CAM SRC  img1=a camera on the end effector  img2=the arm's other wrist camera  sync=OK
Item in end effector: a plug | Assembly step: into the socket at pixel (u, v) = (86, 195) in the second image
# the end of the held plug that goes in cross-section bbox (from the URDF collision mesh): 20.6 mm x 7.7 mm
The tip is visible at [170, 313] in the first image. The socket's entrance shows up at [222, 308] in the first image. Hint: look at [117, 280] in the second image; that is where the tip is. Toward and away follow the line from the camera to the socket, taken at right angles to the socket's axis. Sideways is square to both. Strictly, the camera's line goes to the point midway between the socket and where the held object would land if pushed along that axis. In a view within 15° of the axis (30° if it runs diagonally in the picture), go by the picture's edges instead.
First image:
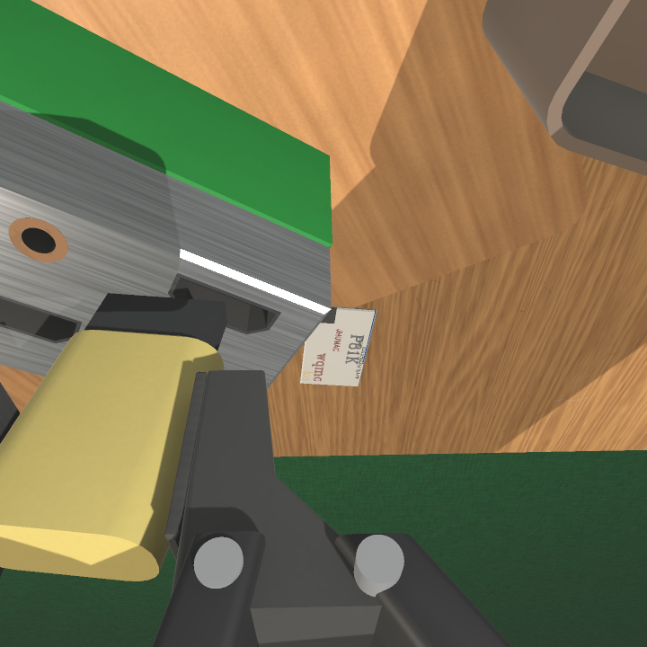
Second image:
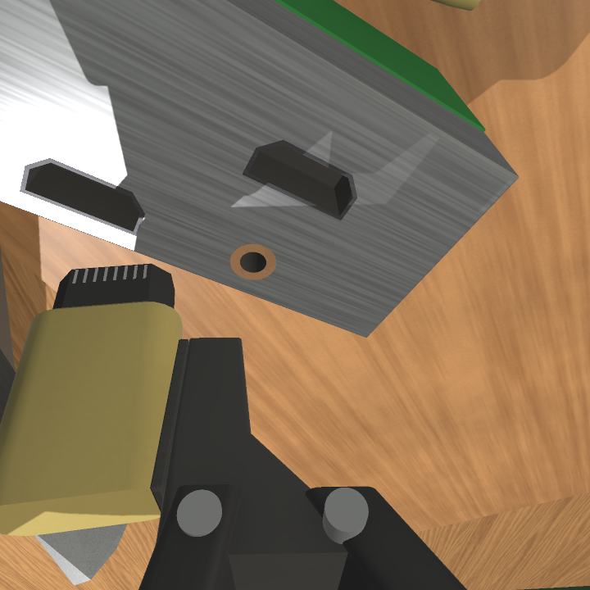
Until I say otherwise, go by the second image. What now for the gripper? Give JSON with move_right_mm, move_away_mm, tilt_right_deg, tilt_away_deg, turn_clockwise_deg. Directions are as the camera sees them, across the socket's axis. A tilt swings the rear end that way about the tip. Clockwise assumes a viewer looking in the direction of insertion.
{"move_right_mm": -11.1, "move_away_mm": -6.1, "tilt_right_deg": -7, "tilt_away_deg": -1, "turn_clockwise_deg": 28}
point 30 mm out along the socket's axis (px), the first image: [200, 432]
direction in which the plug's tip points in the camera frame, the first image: [0.09, -0.65, 0.75]
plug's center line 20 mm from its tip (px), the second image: [103, 366]
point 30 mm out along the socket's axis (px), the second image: [29, 300]
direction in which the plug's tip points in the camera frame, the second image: [-0.14, -0.73, 0.67]
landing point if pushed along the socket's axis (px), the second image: [131, 241]
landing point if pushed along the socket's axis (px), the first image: [183, 267]
